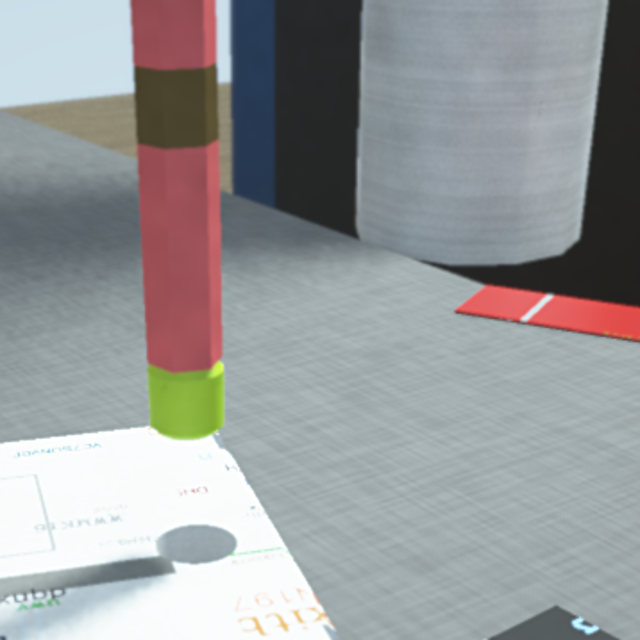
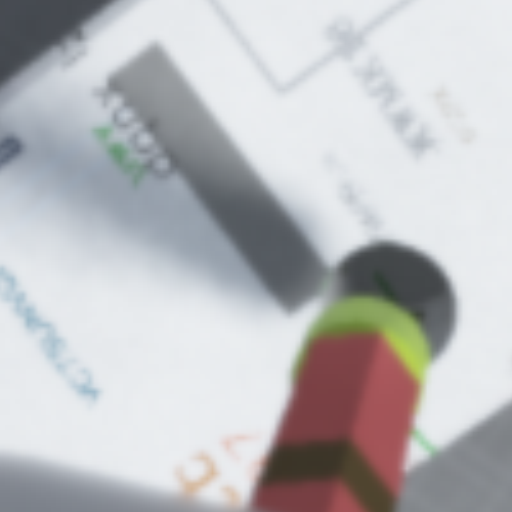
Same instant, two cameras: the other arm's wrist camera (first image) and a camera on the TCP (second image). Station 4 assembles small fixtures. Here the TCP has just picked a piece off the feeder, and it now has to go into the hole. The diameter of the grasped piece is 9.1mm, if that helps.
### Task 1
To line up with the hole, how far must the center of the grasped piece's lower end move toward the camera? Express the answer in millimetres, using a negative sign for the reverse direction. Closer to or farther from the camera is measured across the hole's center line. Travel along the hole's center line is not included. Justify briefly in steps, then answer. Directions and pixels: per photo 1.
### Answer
Photo 1: leading end at (187, 429), hole at (196, 543)
Photo 2: leading end at (365, 357), hole at (388, 310)
Let g be the gap along the axis, d the offset away from photo 1's camera, and s the offset to the right in photo 1
s ≈ -0.7 mm
In photo 1 it looks 13.9 mm out along the axis: 0.87 g + 0.49 d = 13.9
In photo 2 it looks 3.6 mm out along the axis: 0.24 g - 0.64 d + 0.73 s = 3.6
Solving: g = 16.2 mm, d = -0.4 mm
Answer: -0.4
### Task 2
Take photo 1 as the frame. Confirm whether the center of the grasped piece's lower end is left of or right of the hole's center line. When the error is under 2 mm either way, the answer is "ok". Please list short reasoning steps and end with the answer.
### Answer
Leading end at (187, 429), hole at (196, 543)
Gap along the axis ≈ 16.2 mm
Pushed straight in, it lands at (191, 544)
Its miss has a component of 5.3 px left
Scale that way ≈ 7.84 px/mm
Offset = 5.3 / 7.84 = 0.7 mm
Answer: ok
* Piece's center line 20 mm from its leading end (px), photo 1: (182, 268)
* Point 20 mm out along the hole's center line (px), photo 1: (192, 399)
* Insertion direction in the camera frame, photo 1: [0.01, 0.88, 0.47]
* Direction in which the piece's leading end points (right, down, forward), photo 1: [0.01, 0.88, 0.47]
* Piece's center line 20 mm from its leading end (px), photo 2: (340, 437)
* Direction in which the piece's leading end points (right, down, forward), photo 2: [0.00, -0.35, 0.94]
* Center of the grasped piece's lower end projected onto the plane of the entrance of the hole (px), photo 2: (381, 303)
